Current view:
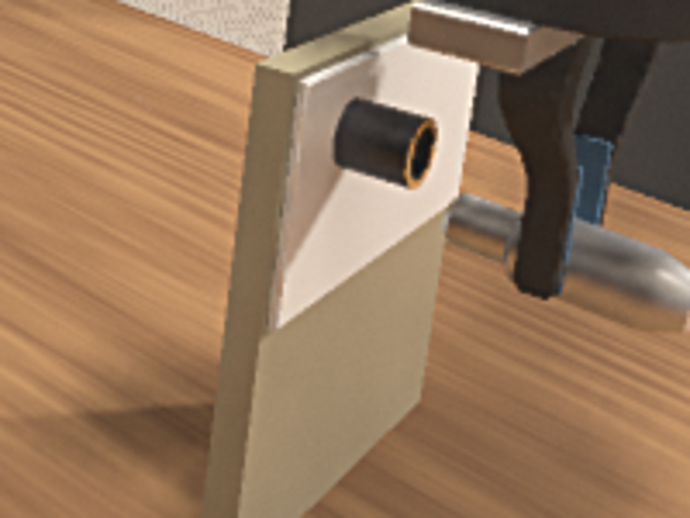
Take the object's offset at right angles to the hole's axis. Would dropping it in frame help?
No

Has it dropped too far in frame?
Yes

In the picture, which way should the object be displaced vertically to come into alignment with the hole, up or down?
Up

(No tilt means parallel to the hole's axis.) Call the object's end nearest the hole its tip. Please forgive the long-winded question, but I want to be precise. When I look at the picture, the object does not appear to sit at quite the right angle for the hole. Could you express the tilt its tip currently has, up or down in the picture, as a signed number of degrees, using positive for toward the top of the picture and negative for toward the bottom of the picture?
+3°

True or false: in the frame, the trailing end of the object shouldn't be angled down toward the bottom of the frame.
True
